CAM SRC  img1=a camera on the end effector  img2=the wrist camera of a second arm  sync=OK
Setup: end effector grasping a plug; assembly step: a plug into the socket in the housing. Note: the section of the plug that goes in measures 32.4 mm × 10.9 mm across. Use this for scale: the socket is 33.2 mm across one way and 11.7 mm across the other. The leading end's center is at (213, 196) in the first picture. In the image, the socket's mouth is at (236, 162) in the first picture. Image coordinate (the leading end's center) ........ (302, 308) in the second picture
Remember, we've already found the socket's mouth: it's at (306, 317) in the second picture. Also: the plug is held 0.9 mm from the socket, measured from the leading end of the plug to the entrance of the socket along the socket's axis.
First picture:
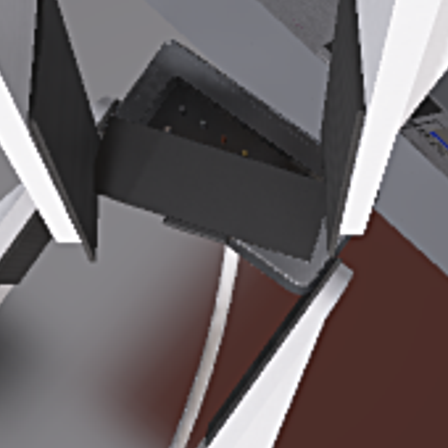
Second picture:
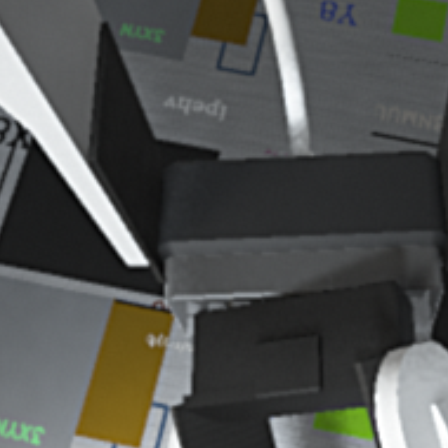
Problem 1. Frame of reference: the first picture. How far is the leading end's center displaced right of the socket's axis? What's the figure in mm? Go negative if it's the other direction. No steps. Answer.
-3.7
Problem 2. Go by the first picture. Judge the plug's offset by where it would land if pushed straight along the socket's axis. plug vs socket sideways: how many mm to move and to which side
3.7 mm, right
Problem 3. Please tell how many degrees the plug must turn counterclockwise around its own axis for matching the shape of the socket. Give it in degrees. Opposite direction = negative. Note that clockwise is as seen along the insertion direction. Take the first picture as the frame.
-18
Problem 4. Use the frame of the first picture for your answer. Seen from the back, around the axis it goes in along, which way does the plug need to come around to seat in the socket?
Clockwise
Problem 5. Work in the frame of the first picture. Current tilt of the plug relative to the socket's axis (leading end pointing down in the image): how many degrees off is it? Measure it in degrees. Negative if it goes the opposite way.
0
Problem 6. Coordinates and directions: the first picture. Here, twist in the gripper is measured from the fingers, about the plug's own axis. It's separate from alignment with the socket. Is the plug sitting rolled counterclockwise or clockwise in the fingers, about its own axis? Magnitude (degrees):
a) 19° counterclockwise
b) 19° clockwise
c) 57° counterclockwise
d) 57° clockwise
b
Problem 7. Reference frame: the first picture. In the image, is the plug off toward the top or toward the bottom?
Bottom
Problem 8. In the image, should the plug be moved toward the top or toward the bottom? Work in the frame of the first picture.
Top
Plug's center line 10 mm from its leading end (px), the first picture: (210, 191)
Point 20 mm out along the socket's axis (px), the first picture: (234, 144)
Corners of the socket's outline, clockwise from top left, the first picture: (174, 73), (342, 192), (299, 251), (132, 132)
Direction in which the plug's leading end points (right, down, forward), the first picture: [0.05, 0.01, 1.00]
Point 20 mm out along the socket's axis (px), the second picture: (309, 441)
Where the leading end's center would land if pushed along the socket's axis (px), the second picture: (302, 302)
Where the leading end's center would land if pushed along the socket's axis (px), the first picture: (213, 197)
